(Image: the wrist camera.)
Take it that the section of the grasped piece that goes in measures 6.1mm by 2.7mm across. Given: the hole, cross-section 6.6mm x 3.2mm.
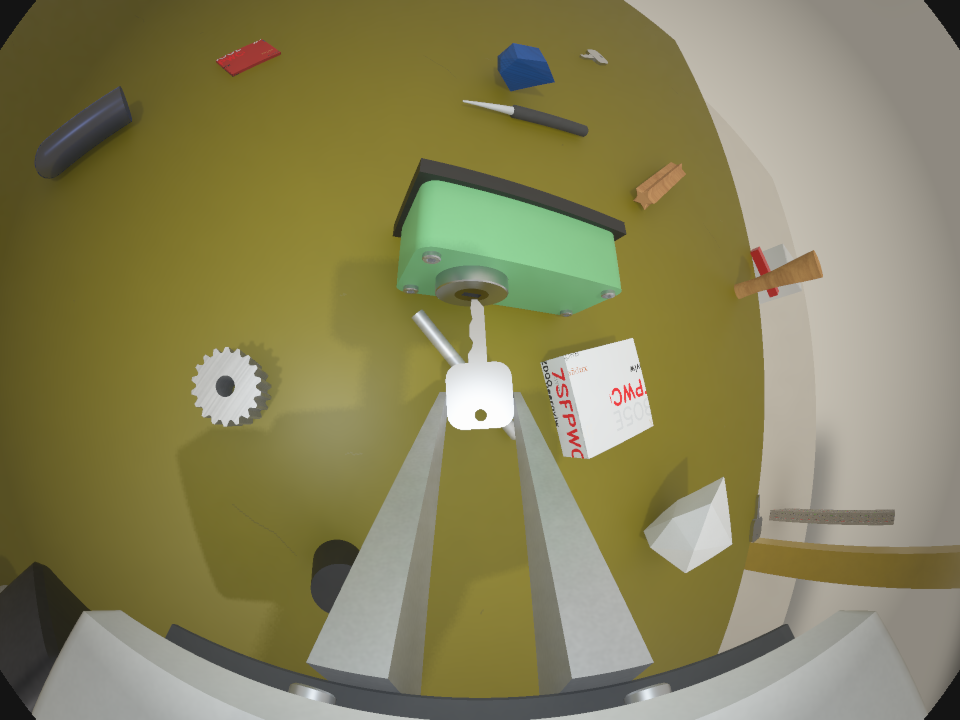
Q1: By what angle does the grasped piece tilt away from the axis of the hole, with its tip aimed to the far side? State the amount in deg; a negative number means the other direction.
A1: 1

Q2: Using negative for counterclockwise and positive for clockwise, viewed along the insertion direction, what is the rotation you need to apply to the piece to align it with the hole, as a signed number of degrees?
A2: +23°

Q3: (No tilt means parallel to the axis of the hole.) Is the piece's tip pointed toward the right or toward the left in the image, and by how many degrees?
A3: Toward the left, 3°

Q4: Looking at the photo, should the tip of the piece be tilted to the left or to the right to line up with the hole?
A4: To the right.

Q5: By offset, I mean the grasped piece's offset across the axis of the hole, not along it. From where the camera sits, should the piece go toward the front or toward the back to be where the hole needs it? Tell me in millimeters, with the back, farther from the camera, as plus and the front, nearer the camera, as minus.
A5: +2.3 mm

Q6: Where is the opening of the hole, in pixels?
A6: (471, 294)

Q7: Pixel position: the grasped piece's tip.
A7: (474, 300)

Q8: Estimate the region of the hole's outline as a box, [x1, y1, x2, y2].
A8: [461, 292, 482, 297]

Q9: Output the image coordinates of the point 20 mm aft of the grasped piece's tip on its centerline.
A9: (477, 358)

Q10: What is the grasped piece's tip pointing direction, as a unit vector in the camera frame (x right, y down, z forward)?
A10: [-0.06, -0.98, 0.20]

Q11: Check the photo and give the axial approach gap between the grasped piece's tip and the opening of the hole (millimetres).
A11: 3.1 mm

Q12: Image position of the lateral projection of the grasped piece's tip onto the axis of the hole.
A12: (471, 303)

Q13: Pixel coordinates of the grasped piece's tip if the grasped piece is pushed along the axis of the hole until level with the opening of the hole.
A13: (474, 292)

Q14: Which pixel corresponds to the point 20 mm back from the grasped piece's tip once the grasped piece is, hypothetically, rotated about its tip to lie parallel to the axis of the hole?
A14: (473, 358)
